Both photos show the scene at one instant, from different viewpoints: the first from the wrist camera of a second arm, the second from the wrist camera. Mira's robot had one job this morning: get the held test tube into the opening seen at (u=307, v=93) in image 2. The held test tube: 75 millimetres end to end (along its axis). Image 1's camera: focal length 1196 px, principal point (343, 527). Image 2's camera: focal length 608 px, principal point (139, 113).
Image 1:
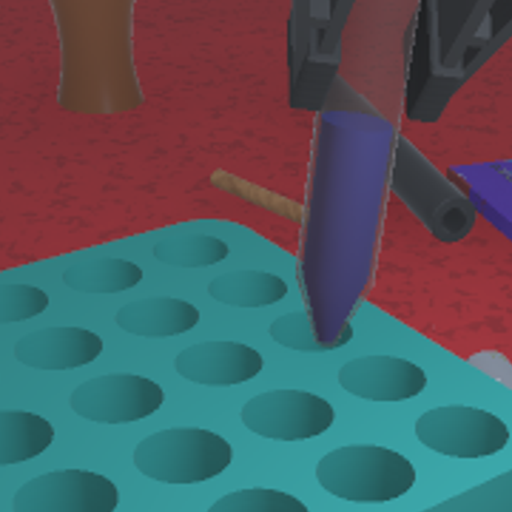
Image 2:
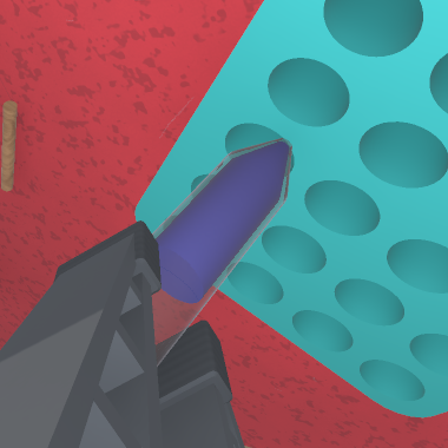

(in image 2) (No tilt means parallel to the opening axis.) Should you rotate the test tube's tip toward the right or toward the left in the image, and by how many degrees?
Toward the left, 8°
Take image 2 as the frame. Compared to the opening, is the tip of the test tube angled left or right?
Right.
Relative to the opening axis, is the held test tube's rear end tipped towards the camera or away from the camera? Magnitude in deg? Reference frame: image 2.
0°
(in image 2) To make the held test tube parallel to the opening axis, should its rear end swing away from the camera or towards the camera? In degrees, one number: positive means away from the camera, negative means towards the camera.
0
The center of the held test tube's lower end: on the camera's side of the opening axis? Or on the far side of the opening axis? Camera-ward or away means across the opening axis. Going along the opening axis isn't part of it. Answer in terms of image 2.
Far side
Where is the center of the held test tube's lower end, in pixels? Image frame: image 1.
(324, 343)
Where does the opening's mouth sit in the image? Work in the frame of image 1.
(382, 377)
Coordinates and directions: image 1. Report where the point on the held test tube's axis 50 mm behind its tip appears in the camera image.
(365, 68)
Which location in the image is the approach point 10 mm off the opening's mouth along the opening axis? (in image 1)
(385, 329)
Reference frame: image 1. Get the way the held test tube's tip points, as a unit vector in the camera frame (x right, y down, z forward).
[-0.14, 0.84, 0.53]
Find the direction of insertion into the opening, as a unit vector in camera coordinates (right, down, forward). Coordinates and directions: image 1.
[-0.04, 0.79, 0.62]
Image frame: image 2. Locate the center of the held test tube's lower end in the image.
(284, 145)
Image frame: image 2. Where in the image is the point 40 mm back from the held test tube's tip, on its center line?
(176, 269)
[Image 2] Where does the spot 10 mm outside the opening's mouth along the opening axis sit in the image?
(290, 123)
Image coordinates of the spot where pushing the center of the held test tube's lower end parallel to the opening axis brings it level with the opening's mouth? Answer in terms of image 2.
(287, 139)
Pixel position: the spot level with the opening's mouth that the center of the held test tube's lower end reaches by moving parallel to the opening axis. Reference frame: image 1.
(324, 352)
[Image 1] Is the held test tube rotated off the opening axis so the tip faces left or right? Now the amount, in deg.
Left, 6°
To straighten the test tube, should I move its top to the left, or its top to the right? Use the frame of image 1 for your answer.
Top to the left
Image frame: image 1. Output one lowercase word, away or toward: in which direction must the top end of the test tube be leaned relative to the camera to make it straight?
toward
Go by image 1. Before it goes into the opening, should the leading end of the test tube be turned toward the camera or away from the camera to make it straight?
away
